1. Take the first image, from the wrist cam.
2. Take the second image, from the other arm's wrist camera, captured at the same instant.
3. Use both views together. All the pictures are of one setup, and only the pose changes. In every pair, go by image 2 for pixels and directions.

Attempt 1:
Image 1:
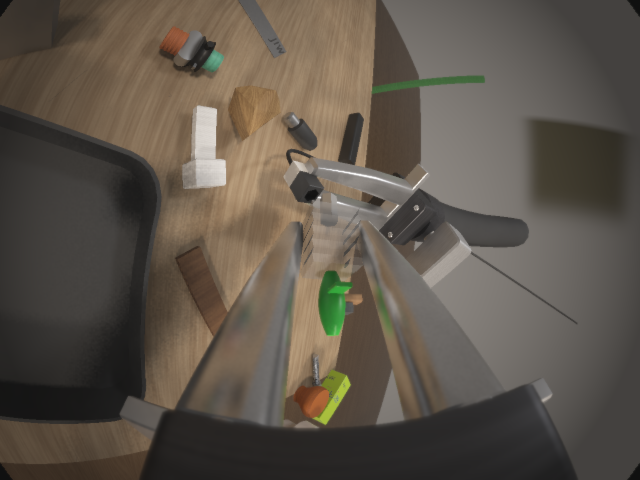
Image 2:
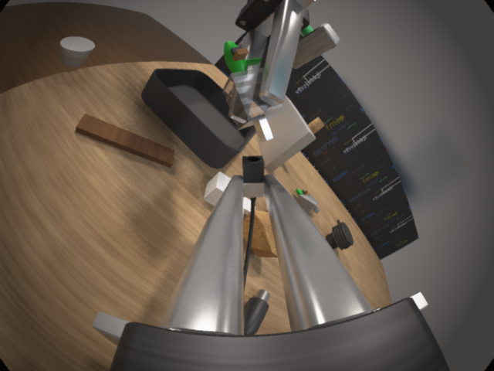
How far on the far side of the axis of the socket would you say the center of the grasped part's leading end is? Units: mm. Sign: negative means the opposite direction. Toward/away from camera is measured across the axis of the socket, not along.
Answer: +1.3
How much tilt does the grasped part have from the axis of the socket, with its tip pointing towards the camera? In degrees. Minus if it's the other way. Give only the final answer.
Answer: +16.6
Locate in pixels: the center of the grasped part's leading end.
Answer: [267, 140]
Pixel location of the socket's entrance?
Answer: [252, 159]
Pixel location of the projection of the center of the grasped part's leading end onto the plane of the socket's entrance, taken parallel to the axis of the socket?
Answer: [266, 158]
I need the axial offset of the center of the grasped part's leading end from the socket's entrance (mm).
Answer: 11.3 mm

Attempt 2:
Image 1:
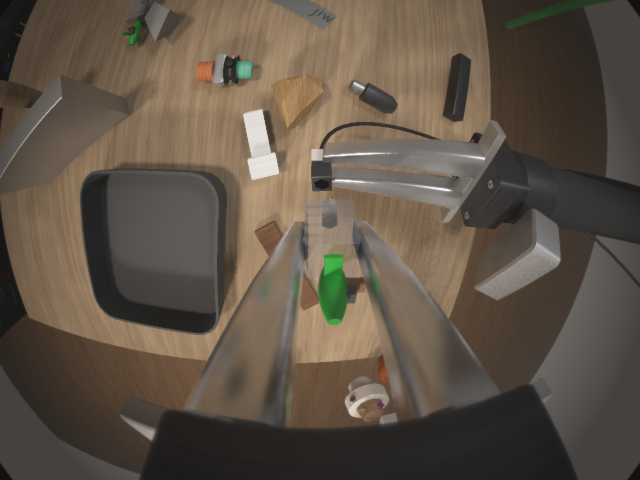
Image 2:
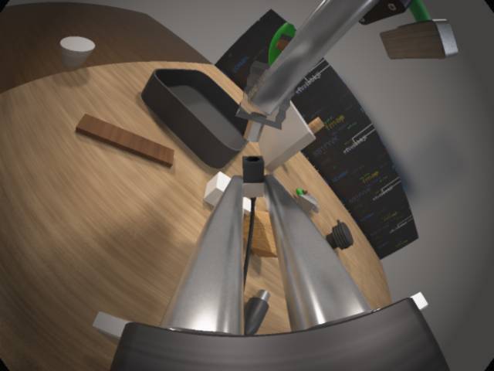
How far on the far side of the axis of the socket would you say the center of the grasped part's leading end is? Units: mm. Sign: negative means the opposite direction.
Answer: -3.5
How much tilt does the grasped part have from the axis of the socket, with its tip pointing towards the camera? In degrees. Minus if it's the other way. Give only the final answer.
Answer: +0.6
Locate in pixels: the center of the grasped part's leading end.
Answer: [250, 139]
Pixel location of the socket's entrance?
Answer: [252, 159]
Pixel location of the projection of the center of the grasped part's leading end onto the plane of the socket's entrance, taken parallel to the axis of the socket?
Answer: [251, 161]
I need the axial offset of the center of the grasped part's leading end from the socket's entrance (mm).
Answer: 13.2 mm

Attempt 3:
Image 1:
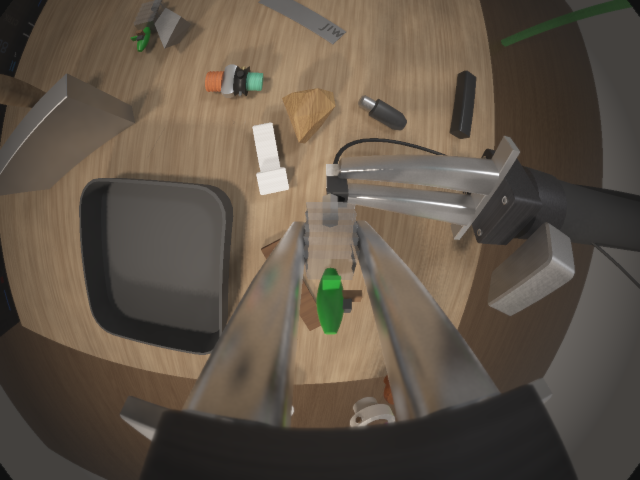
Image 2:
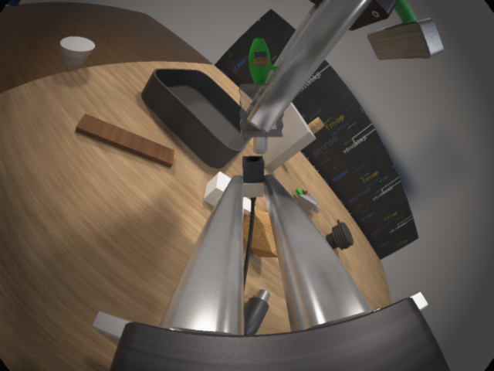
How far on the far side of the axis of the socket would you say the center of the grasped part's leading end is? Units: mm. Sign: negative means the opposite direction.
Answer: +4.6
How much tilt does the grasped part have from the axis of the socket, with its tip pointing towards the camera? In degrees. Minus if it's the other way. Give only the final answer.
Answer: +1.6
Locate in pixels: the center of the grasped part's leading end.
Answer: [260, 152]
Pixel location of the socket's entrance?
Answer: [252, 159]
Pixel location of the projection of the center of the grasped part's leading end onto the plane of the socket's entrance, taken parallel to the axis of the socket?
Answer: [260, 156]
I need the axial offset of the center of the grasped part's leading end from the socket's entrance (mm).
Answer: 2.8 mm

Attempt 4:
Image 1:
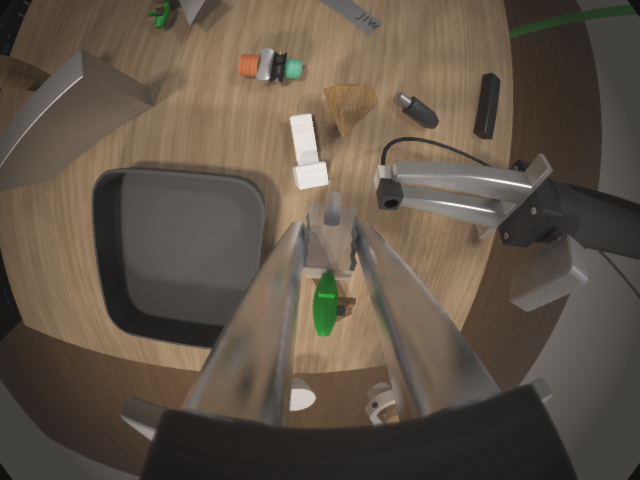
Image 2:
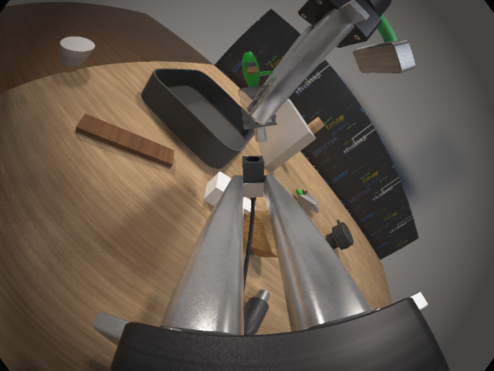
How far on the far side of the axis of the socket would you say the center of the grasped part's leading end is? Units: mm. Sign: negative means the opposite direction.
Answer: +34.2
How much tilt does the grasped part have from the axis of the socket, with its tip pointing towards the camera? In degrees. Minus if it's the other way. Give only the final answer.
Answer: +4.5
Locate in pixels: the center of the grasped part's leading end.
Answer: [261, 141]
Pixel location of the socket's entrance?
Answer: [252, 159]
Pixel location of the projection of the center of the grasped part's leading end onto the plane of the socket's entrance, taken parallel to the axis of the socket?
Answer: [261, 142]
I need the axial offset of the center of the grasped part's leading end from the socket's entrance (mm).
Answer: 1.2 mm

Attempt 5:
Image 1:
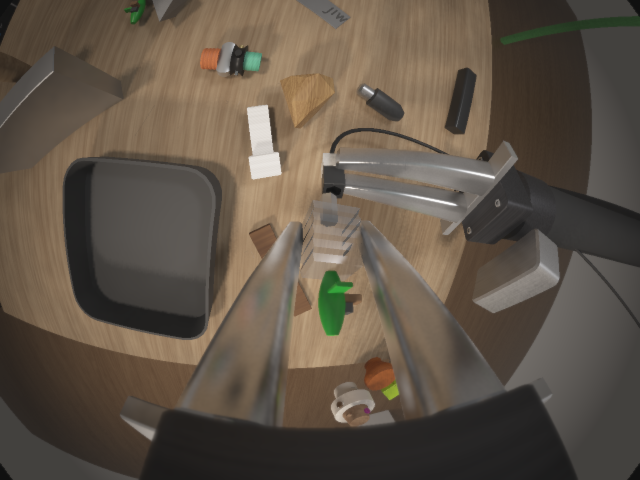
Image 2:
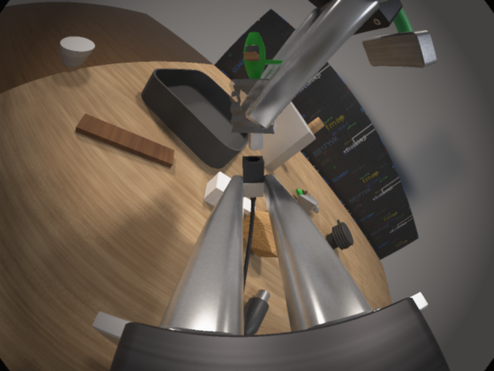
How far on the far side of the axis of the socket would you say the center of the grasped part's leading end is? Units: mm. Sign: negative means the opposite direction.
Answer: +3.3
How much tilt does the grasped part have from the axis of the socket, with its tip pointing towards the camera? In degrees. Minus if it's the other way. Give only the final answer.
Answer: 0.0
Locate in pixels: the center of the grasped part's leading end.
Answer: [255, 148]
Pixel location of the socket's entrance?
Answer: [252, 159]
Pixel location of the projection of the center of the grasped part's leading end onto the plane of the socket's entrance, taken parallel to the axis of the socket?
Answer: [255, 157]
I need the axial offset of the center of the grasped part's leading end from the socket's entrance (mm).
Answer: 5.7 mm
